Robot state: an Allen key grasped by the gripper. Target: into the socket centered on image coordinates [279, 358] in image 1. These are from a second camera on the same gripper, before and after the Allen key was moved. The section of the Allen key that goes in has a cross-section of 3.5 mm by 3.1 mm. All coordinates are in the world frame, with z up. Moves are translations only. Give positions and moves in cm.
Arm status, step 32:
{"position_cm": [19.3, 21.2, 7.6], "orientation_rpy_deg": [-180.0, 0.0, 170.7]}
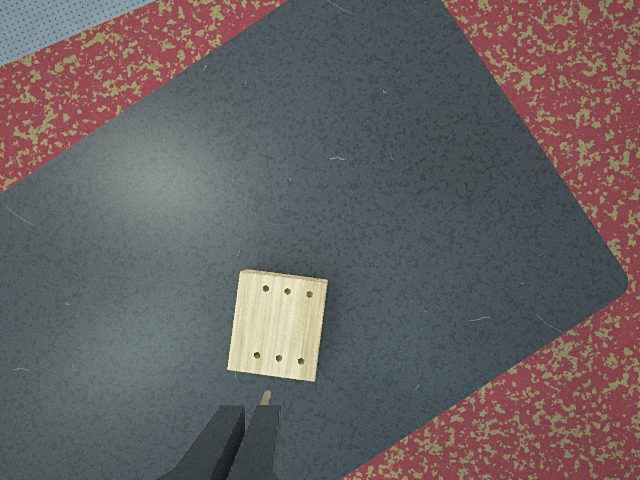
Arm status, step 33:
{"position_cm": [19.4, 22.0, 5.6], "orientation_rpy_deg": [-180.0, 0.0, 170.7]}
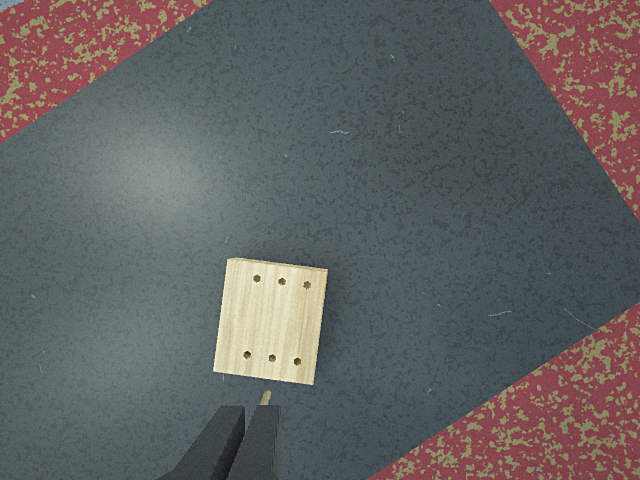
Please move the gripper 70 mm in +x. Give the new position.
[26.4, 22.0, 5.6]

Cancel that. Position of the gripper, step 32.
[19.3, 21.2, 7.6]

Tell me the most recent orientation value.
[-180.0, 0.0, 170.7]
